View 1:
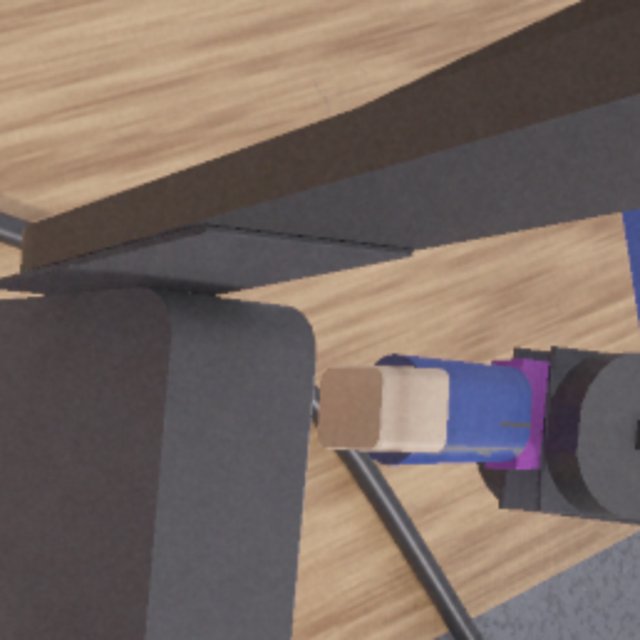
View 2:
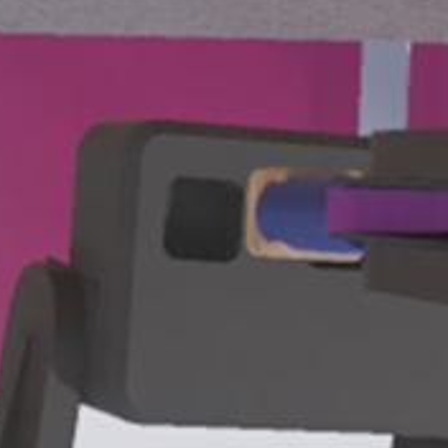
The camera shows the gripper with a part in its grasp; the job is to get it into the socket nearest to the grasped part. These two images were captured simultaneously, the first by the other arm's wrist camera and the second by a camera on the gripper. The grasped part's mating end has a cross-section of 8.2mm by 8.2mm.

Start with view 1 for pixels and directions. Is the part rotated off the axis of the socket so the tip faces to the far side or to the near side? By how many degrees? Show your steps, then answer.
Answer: Tip at [349, 408]
20 mm back along its center line: [496, 413]
If it were straight, that would be at [501, 423]
The difference has a component of 5.9 px to the far side
At about 8.13 px/mm, that's 5.9 / 8.13 = 0.7 mm
Its back end leans asin(0.7 / 20) = 2° that way, so its tip points to the near side
Final answer: Near side, 2°
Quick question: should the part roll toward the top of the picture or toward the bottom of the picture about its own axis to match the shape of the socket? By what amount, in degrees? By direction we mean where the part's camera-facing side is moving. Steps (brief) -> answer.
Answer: Across its tip, its midline runs from [347, 447] to [351, 368]
Matched to the socket, that would run from [347, 447] to [351, 368]
So it's rolled about 0°
Final answer: 0°
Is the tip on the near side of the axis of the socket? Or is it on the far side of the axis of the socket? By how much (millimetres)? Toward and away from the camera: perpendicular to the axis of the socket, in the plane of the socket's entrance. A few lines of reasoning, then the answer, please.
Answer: View 1: tip at [349, 408], socket at [141, 418]
View 2: tip at [286, 214], socket at [203, 219]
Let g be the gap along the axis, d the offset away from view 1's camera, and s the offset downward in view 1
s ≈ -2.9 mm
In view 1 it looks 19.1 mm out along the axis: 0.78 g - 0.62 d - 0.01 s = 19.1
In view 2 it looks -1.3 mm across the axis (down is positive): -1.0 d - 0.09 s = -1.3
Solving: g = 25.7 mm, d = 1.6 mm
Final answer: Far side, 1.6 mm
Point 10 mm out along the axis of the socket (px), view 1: [228, 426]
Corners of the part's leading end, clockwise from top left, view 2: [250, 170], [326, 176], [322, 257], [245, 252]
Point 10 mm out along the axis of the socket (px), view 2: [243, 223]
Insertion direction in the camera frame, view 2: [-0.26, 0.02, 0.96]
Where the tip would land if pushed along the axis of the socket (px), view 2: [179, 205]
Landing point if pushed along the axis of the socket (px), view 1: [134, 386]
